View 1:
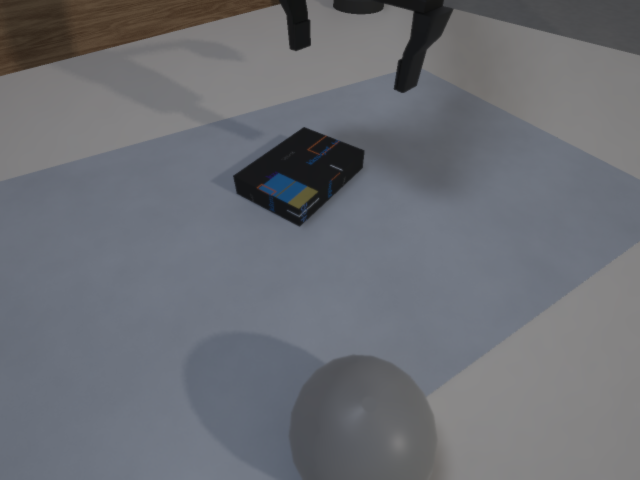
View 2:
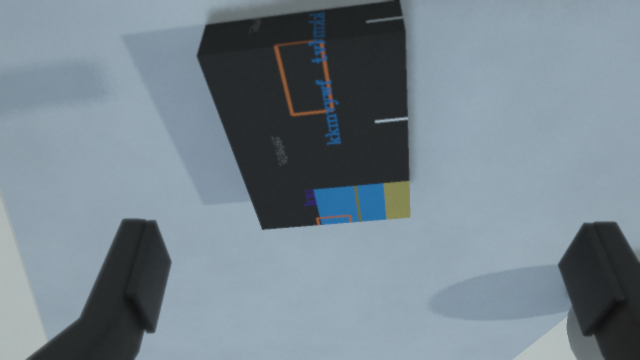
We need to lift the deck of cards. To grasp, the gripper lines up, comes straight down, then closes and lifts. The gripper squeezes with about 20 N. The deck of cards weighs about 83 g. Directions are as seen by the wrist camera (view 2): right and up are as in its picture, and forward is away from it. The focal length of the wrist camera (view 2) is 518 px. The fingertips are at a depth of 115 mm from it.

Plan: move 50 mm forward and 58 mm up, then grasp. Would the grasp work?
No

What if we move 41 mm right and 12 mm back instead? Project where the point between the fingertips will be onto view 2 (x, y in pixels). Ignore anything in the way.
[578, 249]

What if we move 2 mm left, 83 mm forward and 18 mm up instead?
[341, 169]

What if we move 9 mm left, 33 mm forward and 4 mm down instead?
[326, 241]
